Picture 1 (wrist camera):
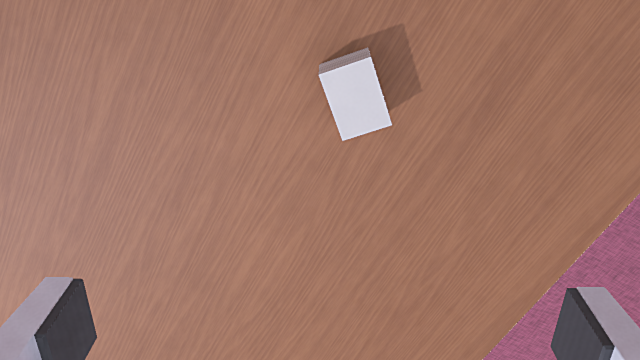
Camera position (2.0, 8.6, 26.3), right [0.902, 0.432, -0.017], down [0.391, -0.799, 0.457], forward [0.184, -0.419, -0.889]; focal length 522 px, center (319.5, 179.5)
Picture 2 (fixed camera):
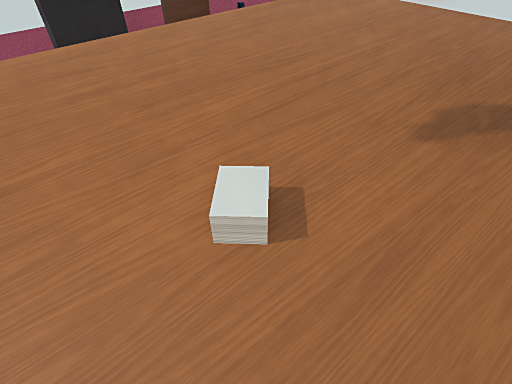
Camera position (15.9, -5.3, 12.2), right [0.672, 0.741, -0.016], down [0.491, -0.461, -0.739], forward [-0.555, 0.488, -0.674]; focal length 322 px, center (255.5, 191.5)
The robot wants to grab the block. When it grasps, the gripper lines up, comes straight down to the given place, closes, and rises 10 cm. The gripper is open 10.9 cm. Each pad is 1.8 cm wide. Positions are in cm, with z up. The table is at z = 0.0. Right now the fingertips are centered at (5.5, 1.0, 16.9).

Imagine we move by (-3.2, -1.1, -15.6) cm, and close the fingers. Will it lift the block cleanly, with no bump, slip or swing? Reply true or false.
false

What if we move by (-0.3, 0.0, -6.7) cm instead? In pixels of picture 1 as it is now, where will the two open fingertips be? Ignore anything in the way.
(162, 175) and (476, 180)

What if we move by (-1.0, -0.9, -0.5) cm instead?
(52, 305) and (493, 314)
